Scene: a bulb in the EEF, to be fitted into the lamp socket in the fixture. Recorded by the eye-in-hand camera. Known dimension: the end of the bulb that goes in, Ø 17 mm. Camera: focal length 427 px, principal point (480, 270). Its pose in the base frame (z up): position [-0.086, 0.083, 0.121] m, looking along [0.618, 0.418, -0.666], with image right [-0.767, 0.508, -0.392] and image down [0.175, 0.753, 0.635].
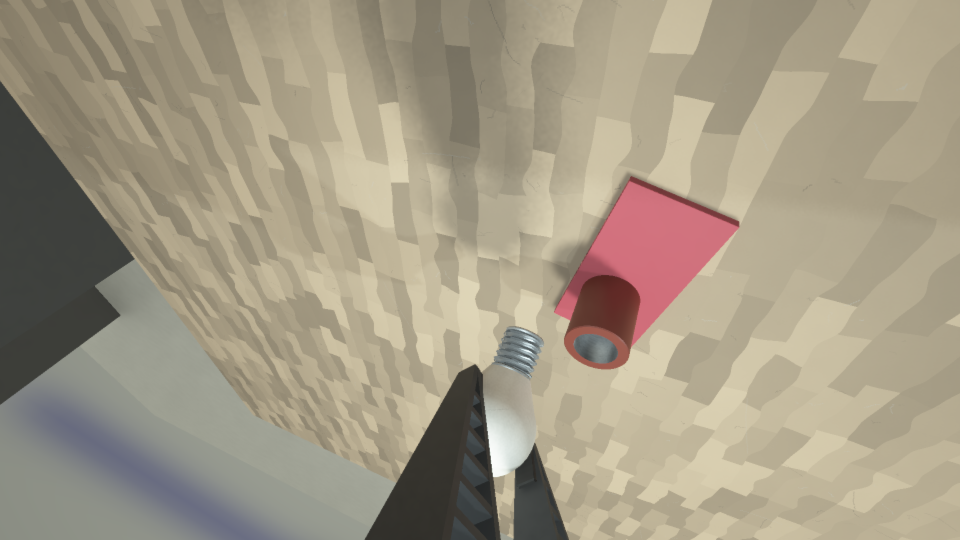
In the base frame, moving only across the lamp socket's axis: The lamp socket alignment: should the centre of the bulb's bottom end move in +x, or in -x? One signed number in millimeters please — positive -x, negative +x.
18.6
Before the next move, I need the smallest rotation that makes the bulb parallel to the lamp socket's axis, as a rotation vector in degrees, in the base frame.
[16, -13, 0]
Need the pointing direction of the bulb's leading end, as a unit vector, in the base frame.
[-0.22, -0.27, -0.94]
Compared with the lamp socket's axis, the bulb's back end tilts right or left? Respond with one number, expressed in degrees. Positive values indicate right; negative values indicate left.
-0.1
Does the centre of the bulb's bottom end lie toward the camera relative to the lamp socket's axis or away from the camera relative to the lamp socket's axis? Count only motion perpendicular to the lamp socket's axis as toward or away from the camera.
toward
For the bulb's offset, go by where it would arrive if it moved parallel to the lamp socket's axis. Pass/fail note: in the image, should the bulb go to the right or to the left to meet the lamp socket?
To the right
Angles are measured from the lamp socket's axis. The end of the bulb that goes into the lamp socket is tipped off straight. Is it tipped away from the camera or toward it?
toward
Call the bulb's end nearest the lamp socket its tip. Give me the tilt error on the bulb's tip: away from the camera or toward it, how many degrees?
Toward the camera, 20.3°
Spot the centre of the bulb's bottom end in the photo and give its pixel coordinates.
(525, 334)
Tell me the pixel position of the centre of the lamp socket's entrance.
(595, 349)
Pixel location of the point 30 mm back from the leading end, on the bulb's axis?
(497, 405)
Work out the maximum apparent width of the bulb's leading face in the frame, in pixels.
38 px
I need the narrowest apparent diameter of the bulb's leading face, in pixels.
11 px
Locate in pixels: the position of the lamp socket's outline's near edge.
(601, 336)
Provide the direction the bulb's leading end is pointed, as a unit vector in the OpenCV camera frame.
[0.39, -0.84, 0.38]
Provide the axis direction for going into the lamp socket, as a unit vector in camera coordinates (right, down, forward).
[0.39, -0.63, 0.67]
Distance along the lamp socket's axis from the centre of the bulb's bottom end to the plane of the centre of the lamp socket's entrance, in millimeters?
10.6 mm
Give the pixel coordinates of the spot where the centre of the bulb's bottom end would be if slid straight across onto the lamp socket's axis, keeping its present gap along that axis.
(589, 369)
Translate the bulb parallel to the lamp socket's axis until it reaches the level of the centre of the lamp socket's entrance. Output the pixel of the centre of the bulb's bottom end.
(533, 316)
